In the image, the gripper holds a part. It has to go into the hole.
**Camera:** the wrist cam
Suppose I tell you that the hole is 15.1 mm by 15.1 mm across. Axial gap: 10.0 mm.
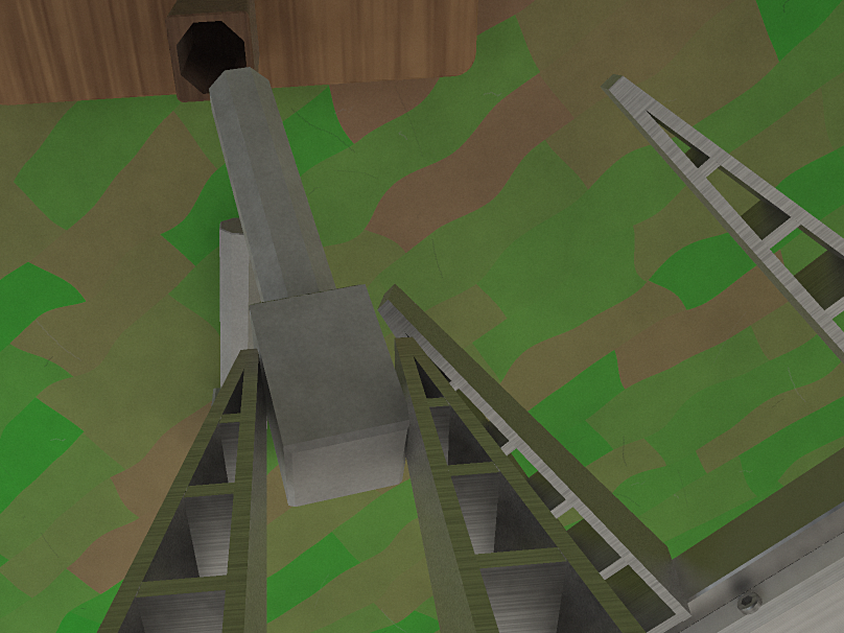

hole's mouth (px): [212, 58]
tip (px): [239, 94]
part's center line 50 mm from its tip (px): [287, 259]
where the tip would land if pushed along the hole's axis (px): [241, 83]
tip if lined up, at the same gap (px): [209, 68]
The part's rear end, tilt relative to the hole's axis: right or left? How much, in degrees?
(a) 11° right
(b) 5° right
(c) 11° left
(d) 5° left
a
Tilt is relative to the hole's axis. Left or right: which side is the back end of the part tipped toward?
Right
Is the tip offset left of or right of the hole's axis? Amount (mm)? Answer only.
right, 6.1 mm
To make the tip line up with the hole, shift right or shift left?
left
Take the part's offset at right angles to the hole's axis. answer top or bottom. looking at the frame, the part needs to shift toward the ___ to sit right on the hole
top
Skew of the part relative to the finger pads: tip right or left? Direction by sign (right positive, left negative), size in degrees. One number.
-10
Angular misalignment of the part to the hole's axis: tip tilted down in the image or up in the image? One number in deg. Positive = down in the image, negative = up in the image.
-22
